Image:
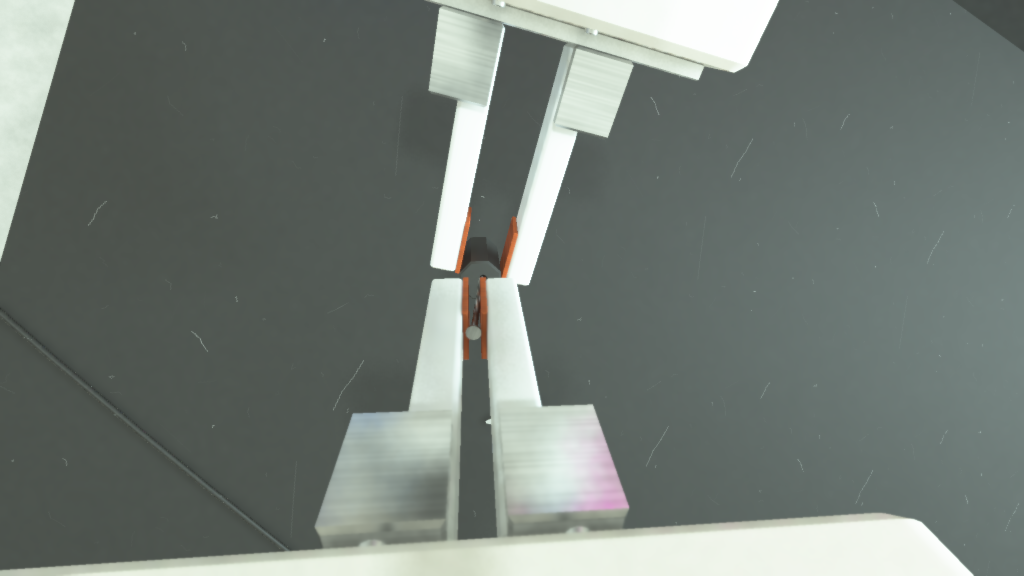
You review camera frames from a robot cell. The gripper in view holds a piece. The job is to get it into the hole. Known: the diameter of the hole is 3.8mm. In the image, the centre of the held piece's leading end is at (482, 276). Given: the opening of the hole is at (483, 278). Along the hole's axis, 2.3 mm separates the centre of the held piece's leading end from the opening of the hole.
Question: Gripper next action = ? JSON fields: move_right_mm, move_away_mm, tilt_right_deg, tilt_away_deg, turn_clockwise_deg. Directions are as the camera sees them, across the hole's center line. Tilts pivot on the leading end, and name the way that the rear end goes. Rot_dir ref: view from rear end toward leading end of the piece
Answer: {"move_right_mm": 0.4, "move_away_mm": 2.2, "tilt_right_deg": 4, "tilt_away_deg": 4, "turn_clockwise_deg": 0}
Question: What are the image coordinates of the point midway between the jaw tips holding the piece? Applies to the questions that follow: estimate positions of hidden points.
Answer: (474, 299)
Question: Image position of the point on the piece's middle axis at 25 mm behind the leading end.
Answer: (479, 295)
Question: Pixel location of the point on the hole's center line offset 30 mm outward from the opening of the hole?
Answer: (484, 306)
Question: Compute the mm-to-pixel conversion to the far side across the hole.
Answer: 1.8
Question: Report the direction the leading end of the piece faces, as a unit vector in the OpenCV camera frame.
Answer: [-0.01, -0.37, 0.93]
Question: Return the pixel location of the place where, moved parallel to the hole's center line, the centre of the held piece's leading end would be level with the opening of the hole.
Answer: (481, 274)
